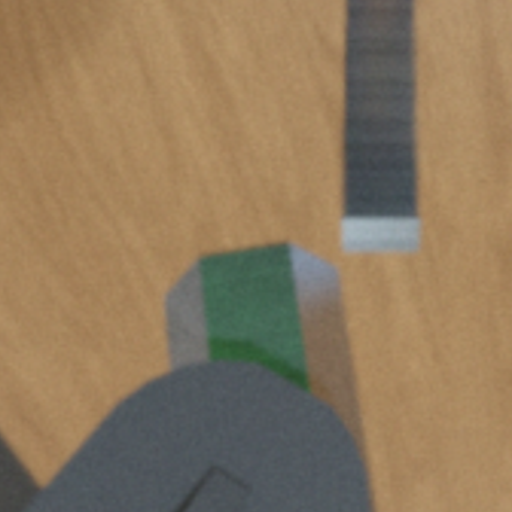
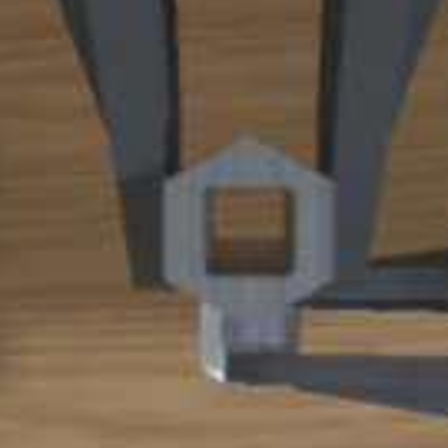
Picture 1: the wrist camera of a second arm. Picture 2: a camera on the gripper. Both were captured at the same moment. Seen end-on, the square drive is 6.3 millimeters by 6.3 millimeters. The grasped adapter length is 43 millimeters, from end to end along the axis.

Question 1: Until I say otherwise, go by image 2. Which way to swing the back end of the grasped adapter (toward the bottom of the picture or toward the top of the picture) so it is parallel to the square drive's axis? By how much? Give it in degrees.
9° up
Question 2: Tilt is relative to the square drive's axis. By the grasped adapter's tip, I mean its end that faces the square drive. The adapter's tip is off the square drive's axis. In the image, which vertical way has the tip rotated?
Up
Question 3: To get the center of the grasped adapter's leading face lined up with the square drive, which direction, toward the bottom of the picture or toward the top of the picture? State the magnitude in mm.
10.7 mm down
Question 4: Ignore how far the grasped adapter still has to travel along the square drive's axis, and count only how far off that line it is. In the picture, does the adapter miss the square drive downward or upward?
It misses upward in the picture.
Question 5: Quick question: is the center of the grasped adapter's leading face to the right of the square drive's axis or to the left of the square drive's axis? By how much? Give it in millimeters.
0.5 mm left
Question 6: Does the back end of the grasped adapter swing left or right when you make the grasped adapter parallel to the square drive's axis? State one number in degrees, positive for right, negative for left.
0
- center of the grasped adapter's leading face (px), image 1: (250, 278)
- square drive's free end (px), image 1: (380, 235)
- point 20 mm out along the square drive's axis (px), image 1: (380, 481)
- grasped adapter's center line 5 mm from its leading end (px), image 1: (257, 337)
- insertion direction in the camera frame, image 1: [0.00, -0.79, 0.61]
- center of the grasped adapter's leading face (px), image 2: (248, 202)
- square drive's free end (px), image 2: (253, 312)
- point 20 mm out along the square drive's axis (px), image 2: (255, 301)
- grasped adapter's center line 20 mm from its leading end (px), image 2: (248, 214)
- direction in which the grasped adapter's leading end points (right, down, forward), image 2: [0.01, -0.07, 1.00]
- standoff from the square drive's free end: 3.5 mm
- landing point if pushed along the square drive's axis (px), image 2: (248, 207)
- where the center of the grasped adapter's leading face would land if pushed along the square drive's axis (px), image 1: (252, 238)
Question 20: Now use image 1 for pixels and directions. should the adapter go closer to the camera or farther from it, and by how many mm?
closer to the camera, 1.2 mm
